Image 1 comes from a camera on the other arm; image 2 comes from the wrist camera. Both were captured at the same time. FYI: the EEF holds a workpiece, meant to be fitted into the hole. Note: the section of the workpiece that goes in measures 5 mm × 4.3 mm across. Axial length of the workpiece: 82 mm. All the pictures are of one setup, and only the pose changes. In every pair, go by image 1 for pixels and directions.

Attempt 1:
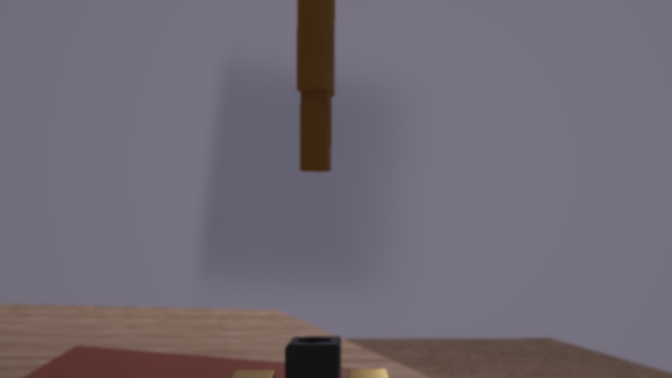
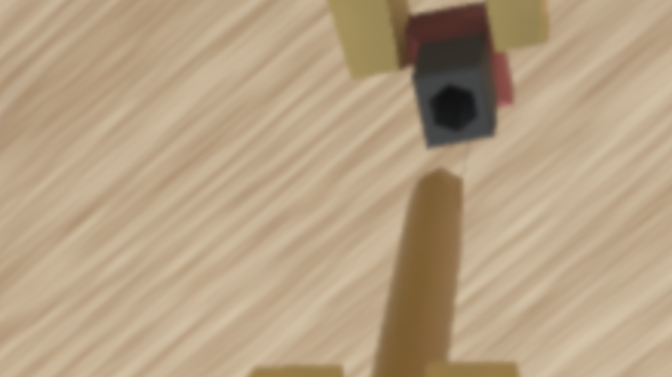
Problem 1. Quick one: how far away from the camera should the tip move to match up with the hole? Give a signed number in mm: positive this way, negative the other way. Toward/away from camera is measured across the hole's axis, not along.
+0.2
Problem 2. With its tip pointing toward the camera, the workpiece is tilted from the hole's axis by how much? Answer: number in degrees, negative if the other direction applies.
-1
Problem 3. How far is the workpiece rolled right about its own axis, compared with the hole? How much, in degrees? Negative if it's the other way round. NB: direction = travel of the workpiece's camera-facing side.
-10
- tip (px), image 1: (315, 171)

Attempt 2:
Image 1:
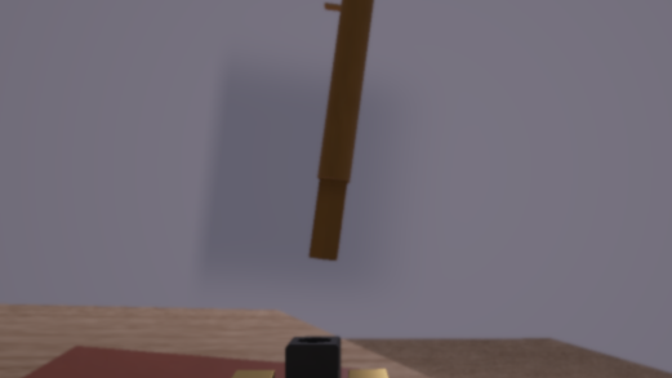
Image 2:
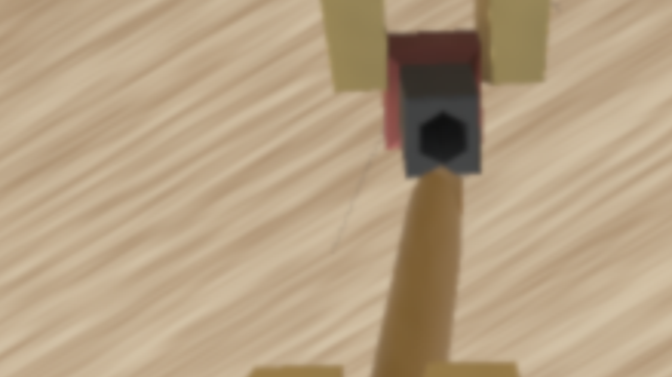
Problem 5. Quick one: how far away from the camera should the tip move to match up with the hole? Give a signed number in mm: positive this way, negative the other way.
-1.3
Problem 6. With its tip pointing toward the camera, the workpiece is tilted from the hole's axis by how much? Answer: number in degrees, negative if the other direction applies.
0
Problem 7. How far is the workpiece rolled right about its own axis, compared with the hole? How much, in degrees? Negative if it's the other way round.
0
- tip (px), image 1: (323, 259)

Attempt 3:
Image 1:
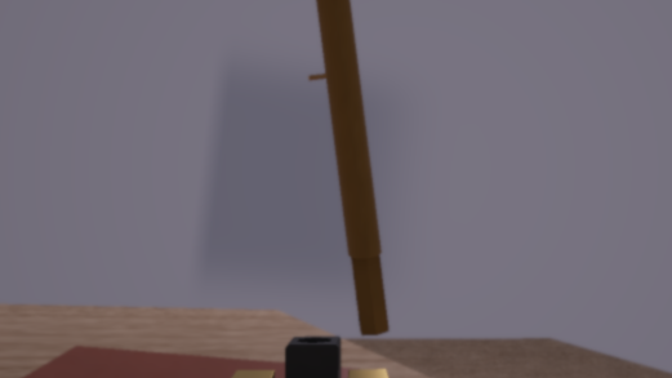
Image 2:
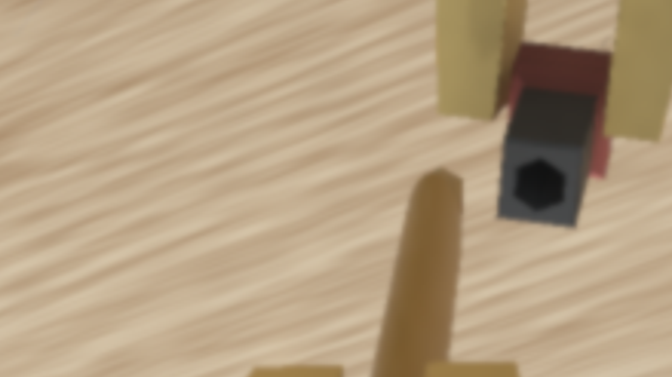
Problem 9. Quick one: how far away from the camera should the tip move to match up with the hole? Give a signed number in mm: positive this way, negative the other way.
-1.0
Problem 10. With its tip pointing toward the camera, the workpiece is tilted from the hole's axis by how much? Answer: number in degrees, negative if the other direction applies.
-6
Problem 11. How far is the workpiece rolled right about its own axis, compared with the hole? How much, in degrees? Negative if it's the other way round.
+6
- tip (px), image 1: (374, 331)

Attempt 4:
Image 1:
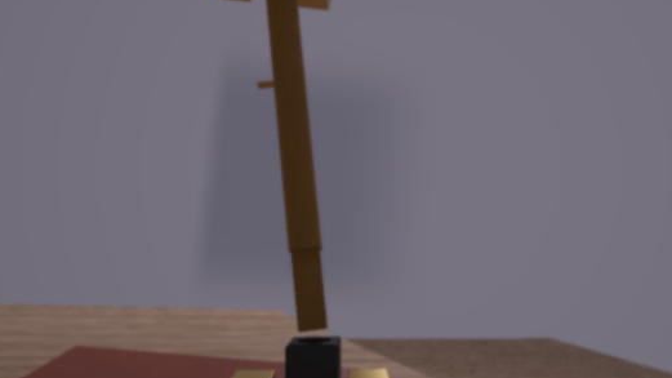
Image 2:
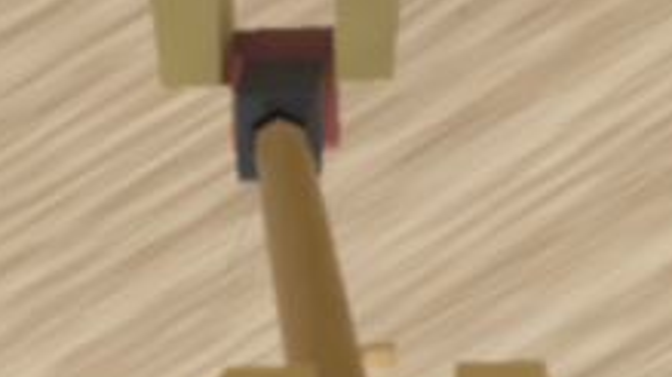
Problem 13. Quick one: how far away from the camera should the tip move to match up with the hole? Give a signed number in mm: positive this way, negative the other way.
-0.1
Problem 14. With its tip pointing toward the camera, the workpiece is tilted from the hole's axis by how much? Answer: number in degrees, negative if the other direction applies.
+8
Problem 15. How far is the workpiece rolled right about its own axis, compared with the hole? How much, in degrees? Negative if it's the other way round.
0
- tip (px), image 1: (313, 330)
